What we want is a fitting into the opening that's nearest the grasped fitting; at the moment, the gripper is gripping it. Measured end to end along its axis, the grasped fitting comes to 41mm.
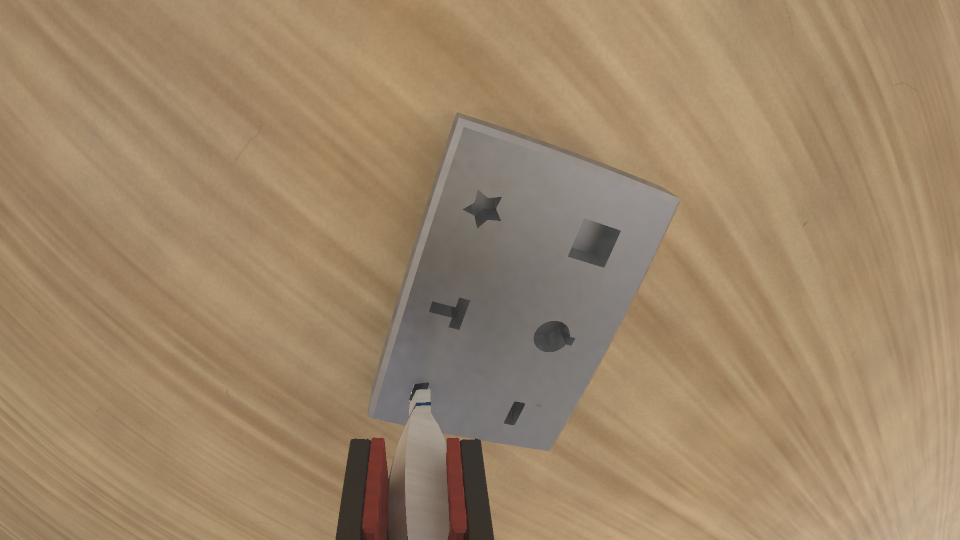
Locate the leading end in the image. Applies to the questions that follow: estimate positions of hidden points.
(418, 398)
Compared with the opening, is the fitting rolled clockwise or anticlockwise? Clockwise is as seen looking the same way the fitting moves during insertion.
clockwise
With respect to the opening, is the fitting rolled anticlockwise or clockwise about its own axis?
clockwise
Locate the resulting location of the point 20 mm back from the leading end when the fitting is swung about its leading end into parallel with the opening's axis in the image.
(417, 474)
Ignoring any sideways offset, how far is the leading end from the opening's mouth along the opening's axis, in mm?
1.4 mm
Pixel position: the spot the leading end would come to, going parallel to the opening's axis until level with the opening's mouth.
(418, 394)
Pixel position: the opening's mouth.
(418, 394)
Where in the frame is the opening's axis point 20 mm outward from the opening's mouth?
(417, 468)
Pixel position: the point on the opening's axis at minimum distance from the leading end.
(418, 398)
